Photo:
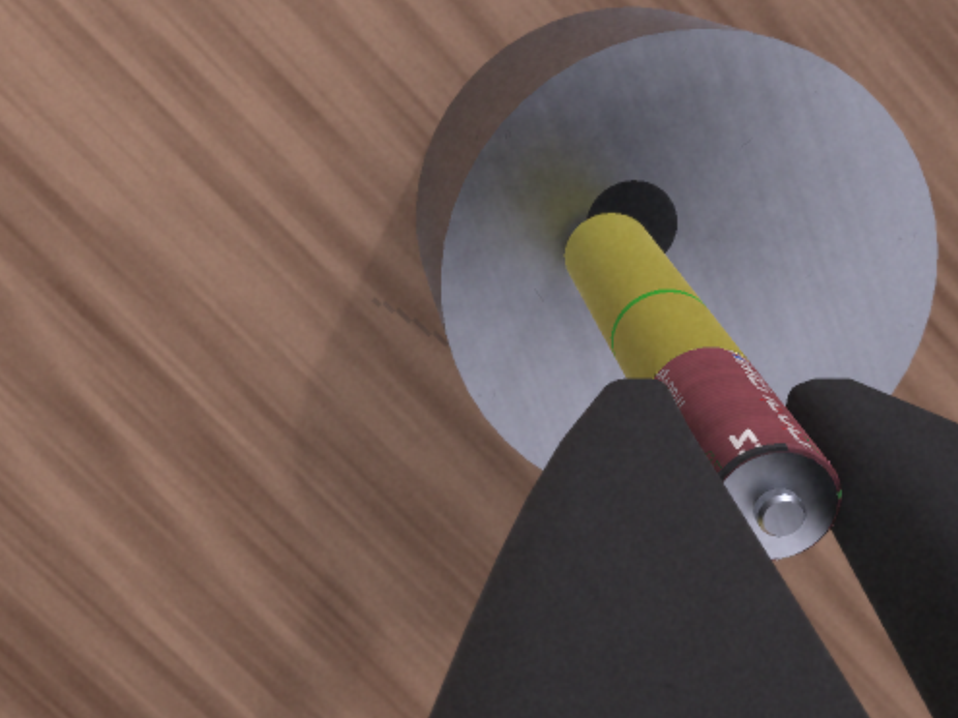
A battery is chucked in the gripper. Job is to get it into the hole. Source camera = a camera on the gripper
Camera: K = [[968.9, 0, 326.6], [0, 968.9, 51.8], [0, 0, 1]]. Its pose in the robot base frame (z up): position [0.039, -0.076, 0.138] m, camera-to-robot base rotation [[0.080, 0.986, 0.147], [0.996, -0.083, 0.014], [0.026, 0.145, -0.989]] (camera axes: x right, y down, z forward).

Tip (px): [607, 252]
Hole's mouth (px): [631, 225]
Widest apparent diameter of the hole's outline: 93 px
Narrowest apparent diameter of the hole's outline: 87 px
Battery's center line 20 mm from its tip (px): [665, 340]
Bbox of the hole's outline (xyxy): [585, 180, 677, 269]
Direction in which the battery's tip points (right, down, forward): [-0.01, -0.24, 0.97]
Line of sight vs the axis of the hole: 26°
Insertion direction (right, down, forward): [-0.03, -0.14, 0.99]
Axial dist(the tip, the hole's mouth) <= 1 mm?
Yes
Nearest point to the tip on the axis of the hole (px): [633, 226]
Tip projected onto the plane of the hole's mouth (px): [605, 250]
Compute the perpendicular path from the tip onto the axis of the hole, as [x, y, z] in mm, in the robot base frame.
[-2.9, 3.3, 0.0]
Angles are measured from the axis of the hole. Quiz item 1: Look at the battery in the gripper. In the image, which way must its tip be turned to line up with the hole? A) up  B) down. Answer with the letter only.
B
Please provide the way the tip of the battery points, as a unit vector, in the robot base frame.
[-0.09, 0.02, -1.00]
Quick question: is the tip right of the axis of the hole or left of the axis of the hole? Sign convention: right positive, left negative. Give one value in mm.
-3.0
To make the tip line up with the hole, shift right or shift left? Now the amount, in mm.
3.0 mm right
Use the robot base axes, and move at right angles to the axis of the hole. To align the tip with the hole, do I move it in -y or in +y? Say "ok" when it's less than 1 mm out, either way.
+y
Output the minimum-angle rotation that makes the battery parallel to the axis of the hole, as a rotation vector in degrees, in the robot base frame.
[-1, -5, 0]
